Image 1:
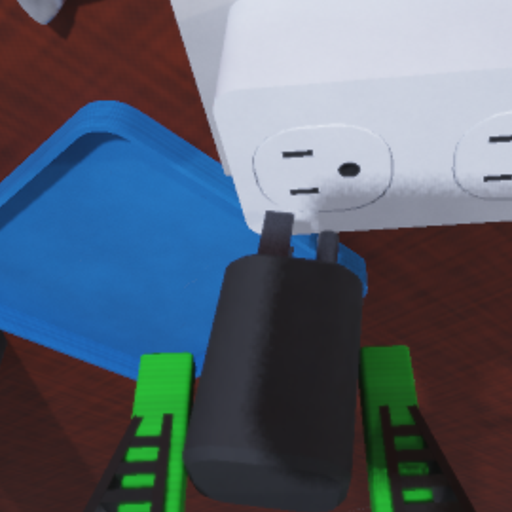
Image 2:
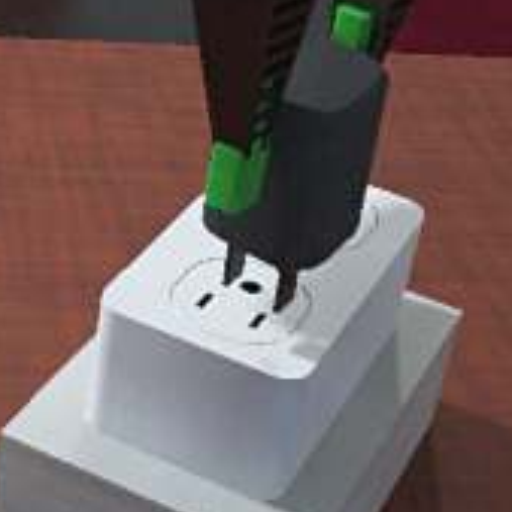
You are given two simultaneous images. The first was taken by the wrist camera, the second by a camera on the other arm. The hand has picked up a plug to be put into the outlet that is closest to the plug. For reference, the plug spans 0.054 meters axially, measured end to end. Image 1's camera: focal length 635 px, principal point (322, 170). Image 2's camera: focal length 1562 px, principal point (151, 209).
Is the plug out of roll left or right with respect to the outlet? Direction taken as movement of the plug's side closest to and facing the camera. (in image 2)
left

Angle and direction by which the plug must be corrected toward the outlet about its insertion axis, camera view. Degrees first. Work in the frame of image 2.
8° counterclockwise

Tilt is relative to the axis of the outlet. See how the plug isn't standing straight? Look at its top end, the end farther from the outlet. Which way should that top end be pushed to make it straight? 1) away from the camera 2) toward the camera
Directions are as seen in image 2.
1

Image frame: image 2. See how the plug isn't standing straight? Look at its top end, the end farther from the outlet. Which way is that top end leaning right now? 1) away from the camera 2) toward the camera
2

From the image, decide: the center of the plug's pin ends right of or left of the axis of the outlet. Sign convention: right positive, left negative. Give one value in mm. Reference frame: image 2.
5.6

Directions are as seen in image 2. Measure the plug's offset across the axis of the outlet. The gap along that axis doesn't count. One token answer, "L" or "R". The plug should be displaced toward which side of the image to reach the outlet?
L

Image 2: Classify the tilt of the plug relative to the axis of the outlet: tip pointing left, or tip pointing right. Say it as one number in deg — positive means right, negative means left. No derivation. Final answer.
1

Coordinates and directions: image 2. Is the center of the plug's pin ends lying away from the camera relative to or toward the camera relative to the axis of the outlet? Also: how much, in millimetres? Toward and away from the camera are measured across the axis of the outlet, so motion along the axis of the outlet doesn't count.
toward, 7.5 mm

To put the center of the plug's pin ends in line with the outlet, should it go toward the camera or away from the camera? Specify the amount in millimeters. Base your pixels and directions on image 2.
away, 7.5 mm
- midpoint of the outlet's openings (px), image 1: (323, 171)
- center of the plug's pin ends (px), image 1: (303, 232)
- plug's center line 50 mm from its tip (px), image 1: (268, 465)
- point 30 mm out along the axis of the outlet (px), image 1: (324, 284)
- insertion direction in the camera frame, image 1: [-0.01, -0.74, 0.68]
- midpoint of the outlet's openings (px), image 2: (240, 299)
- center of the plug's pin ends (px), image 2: (270, 281)
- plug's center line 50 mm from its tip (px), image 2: (303, 83)
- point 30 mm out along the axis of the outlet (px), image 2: (262, 183)
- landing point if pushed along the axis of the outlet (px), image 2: (261, 323)
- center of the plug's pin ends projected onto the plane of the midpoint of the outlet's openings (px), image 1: (303, 194)
